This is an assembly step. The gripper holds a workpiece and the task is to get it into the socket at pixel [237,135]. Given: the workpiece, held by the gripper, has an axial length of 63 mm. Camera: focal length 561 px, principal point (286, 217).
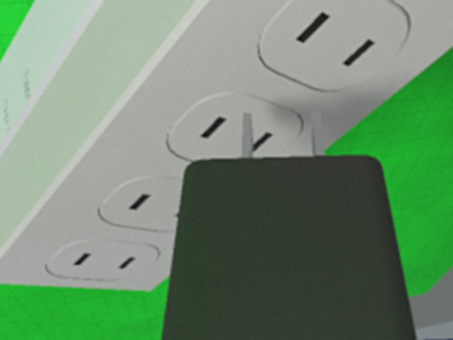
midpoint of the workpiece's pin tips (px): (281, 124)
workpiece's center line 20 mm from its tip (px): (284, 201)
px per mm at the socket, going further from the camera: 2.8
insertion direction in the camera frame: [-0.27, -0.86, 0.44]
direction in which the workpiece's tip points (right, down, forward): [-0.02, -0.75, 0.66]
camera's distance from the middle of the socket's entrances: 11.8 cm
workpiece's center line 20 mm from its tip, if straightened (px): (312, 214)
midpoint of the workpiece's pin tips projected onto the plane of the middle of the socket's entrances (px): (273, 97)
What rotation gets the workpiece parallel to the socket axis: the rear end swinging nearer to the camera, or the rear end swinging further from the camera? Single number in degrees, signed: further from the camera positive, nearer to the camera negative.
16
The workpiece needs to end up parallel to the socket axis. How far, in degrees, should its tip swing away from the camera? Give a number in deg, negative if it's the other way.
-16
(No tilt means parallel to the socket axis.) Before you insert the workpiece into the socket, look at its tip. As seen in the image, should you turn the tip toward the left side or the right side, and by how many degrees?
The left side, 12 degrees
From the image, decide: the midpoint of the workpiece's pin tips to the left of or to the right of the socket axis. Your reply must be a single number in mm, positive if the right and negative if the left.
9
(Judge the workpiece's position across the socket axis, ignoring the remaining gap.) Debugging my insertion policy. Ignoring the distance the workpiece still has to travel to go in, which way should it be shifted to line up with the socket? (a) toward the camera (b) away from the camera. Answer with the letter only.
b
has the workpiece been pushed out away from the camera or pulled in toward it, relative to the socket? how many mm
pulled in toward the camera, 9 mm
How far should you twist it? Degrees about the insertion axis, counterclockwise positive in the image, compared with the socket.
-42
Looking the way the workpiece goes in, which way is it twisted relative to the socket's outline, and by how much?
Counterclockwise, 42°
